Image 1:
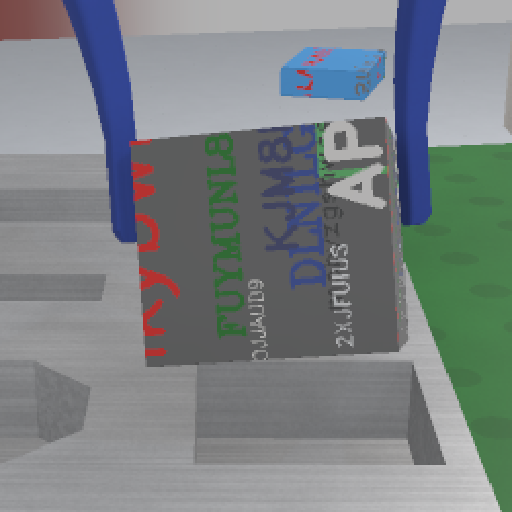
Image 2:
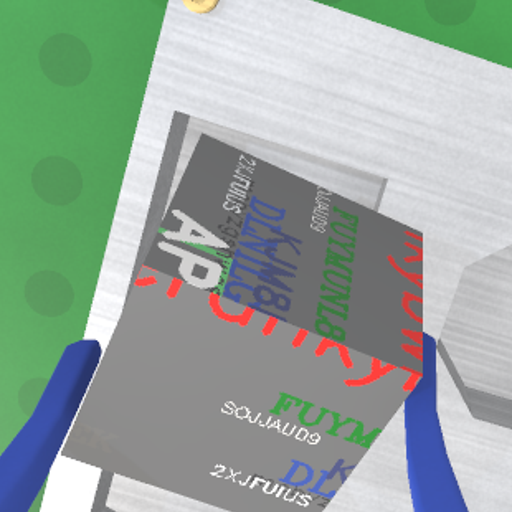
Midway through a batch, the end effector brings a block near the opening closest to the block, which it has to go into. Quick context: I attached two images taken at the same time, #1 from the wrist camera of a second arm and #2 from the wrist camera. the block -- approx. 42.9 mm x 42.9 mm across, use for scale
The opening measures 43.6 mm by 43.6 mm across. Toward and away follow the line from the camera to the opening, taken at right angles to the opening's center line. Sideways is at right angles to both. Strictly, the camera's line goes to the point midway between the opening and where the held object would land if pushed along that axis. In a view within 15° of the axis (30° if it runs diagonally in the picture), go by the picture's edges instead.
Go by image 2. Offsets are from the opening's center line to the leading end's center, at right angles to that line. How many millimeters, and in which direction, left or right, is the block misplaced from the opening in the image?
5 mm, right
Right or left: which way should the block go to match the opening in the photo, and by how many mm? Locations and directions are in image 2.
Left, 5 mm
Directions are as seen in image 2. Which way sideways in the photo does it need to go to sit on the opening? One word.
left
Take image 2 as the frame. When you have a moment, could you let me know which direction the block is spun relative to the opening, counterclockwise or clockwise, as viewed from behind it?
Clockwise
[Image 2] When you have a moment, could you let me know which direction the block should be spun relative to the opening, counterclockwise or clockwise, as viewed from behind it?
Counterclockwise
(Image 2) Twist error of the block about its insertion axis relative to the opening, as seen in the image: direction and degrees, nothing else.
clockwise 10°
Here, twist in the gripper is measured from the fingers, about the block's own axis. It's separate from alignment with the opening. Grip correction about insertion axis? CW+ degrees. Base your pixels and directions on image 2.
-30°
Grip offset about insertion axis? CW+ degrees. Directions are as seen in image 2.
+30°
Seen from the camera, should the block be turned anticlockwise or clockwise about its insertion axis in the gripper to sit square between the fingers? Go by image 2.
Anticlockwise
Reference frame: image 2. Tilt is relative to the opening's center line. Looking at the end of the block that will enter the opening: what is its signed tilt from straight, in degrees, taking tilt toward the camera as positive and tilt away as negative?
20°
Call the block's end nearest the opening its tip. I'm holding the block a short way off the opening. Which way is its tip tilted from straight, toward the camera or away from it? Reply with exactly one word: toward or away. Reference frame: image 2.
toward
